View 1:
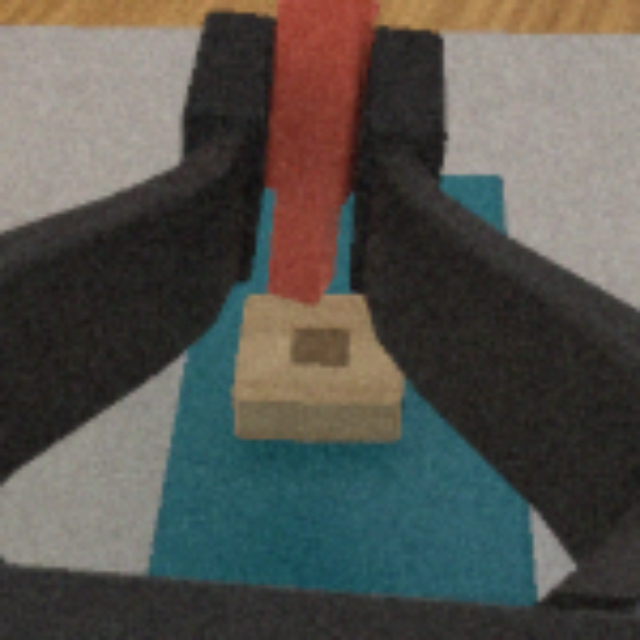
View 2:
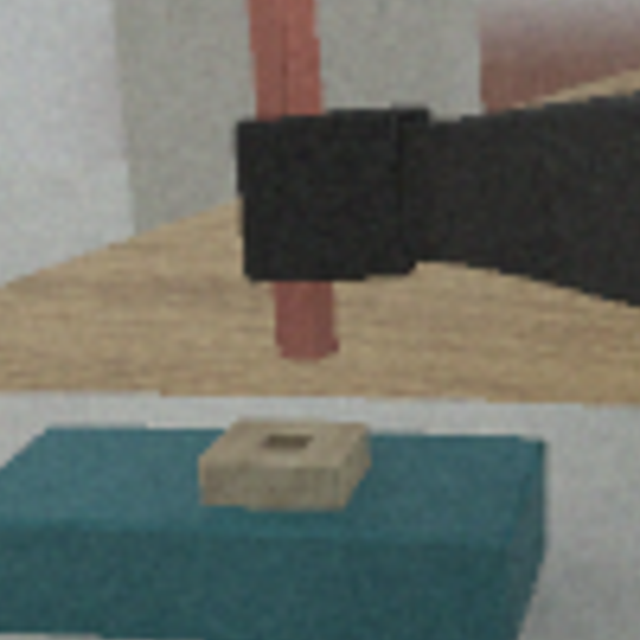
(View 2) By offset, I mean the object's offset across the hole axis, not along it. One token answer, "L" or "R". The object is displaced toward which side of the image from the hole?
R

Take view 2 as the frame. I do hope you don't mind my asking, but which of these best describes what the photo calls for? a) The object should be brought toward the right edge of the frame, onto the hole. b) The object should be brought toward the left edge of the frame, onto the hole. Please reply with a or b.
b

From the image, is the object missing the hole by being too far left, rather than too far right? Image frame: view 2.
No

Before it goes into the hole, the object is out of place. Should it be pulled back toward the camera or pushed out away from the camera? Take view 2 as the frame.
Pushed out

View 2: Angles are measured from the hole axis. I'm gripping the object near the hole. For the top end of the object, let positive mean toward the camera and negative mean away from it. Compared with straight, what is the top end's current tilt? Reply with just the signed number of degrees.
-6

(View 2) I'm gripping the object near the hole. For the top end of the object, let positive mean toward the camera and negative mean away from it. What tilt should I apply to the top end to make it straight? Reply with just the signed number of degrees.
6
